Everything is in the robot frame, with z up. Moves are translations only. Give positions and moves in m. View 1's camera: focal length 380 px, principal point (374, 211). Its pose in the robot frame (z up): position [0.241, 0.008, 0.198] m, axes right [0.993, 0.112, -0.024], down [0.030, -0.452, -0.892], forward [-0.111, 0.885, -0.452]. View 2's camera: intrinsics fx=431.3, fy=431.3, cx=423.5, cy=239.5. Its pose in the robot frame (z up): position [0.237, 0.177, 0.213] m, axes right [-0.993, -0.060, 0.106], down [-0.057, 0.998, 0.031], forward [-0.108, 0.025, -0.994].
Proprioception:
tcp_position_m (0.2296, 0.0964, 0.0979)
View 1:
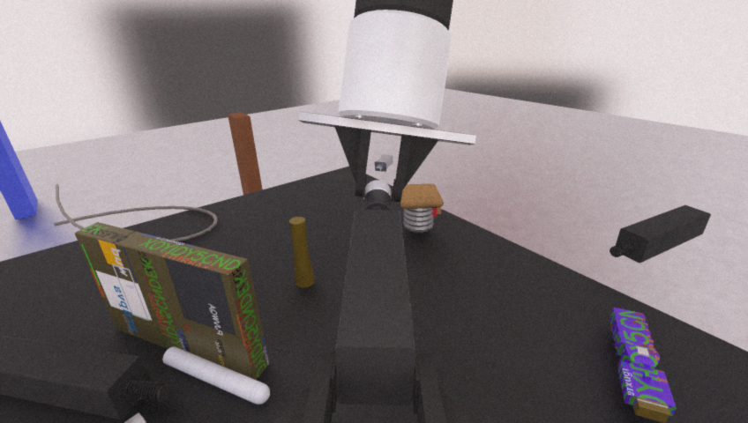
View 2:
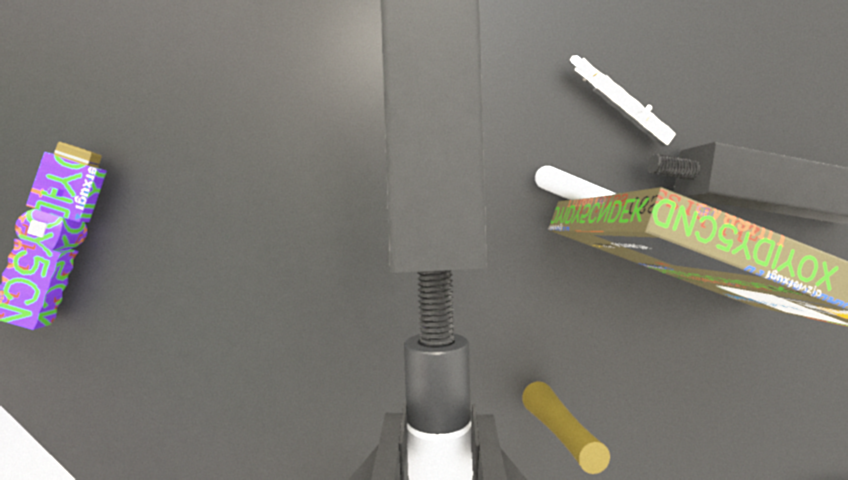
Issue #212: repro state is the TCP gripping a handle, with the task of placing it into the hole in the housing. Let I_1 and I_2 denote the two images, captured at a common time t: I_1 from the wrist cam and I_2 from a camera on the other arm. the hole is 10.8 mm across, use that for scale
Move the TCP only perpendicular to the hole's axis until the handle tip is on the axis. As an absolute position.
(0.2296, 0.0963, 0.0958)
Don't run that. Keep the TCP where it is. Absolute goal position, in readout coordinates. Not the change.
(0.2296, 0.0964, 0.0979)
